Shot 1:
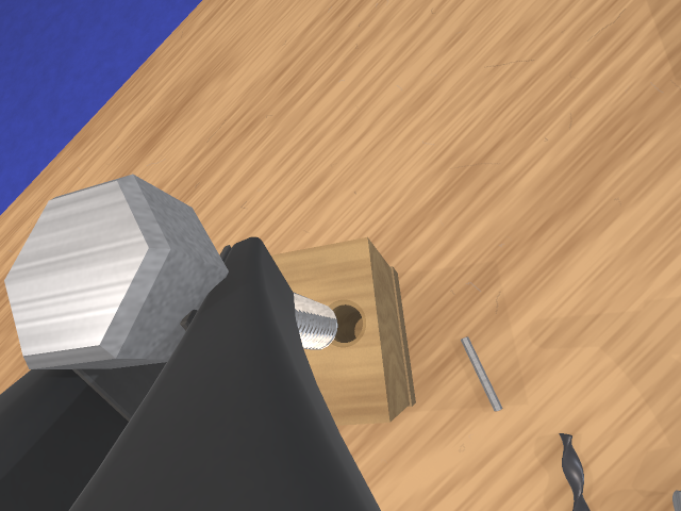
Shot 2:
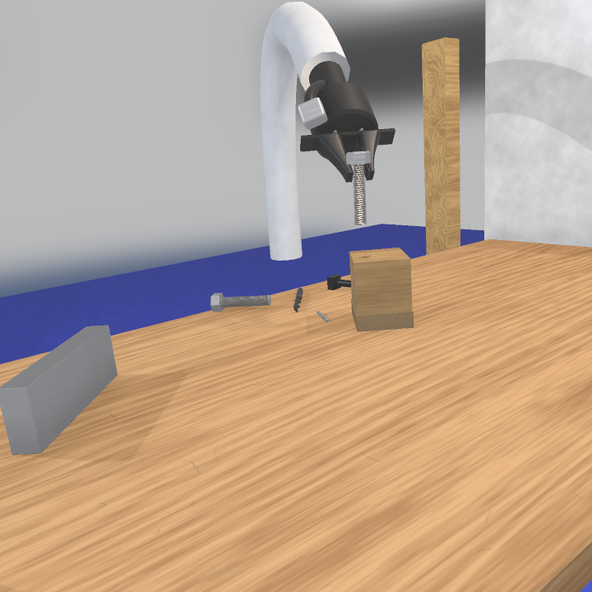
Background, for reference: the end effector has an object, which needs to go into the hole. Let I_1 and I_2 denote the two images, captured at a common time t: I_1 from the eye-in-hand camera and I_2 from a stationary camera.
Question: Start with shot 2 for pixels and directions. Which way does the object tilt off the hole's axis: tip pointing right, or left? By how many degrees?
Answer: left, 1 degree
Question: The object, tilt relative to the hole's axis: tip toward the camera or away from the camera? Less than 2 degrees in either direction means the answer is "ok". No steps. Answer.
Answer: ok
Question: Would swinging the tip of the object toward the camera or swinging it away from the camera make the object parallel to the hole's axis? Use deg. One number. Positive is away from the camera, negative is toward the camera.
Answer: -1
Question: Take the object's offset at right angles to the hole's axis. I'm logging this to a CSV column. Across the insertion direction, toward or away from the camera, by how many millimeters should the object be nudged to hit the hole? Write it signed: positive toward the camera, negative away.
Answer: 4.6
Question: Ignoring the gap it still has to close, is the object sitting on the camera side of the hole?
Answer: No
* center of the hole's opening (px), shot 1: [343, 323]
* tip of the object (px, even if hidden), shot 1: [316, 326]
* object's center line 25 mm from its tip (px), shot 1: [283, 318]
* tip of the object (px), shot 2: [360, 224]
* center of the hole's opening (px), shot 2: [364, 256]
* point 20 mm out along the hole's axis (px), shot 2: [363, 240]
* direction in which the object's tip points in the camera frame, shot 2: [0.06, 0.96, 0.27]
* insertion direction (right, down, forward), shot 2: [0.08, 0.96, 0.25]
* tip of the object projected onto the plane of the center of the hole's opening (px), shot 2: [362, 255]
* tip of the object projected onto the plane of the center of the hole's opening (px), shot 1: [348, 333]
